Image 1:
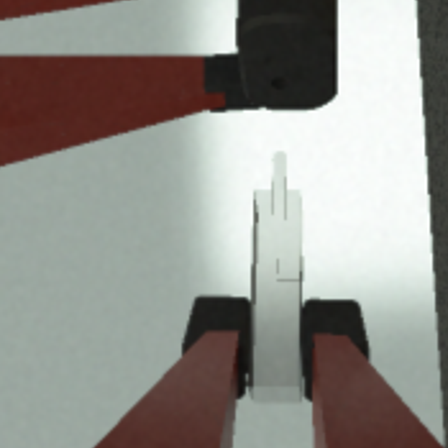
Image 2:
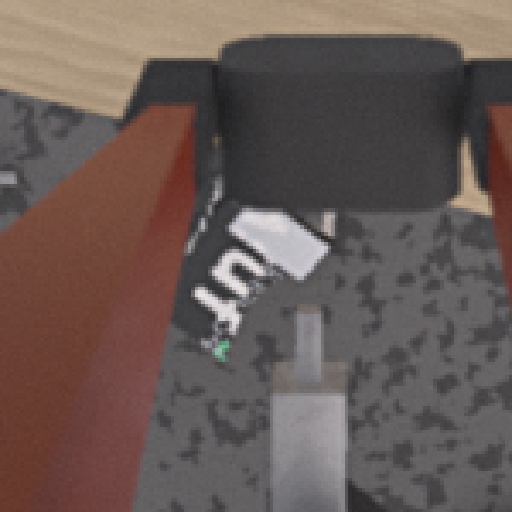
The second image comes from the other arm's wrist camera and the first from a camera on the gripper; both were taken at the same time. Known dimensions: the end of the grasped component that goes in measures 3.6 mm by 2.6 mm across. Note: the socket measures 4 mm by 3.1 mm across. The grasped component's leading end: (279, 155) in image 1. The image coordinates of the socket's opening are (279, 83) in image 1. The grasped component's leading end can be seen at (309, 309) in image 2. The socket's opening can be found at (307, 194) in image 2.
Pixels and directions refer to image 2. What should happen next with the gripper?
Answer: It's lined up and straight, so push it straight in.
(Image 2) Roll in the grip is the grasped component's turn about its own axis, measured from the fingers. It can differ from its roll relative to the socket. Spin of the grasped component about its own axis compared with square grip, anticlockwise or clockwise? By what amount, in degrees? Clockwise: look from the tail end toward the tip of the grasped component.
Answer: Hard to tell from this view: somewhere between 9.0° clockwise and 23.0° anticlockwise. A closer look or another angle would help.
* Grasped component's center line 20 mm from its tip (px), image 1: (277, 255)
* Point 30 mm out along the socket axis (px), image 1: (275, 224)
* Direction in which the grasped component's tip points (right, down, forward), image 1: [0.03, -0.89, 0.46]
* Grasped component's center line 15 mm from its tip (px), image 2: (309, 415)
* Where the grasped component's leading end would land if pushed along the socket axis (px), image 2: (308, 192)
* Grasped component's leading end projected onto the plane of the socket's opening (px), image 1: (281, 82)
